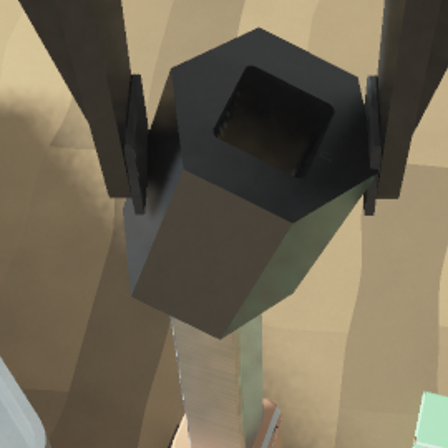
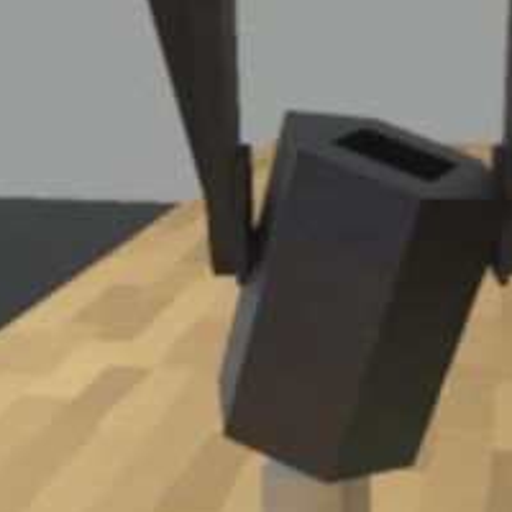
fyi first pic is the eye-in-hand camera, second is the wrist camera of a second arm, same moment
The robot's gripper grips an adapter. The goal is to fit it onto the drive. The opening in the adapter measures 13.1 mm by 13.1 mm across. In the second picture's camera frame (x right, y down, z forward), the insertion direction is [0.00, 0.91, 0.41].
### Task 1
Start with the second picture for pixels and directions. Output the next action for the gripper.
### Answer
Tilt the adapter's back end 16 degrees left and 7 degrees away from the camera, pivoting on its leading end. Move the adapter 4 mm away from the camera. Then guide it straight on.
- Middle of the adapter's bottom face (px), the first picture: x=208, y=252
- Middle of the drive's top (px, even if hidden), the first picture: x=212, y=257
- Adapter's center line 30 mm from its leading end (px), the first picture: x=258, y=153
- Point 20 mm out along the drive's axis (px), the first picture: x=206, y=184
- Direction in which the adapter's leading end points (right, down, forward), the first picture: [-0.29, 0.46, 0.84]
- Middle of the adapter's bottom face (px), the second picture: x=313, y=423
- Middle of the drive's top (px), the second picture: x=317, y=458
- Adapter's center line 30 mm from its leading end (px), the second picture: x=376, y=218
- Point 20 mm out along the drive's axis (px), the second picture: x=314, y=323
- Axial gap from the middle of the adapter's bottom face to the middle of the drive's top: 7 mm
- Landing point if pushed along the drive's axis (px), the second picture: x=314, y=469
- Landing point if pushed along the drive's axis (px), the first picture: x=210, y=276
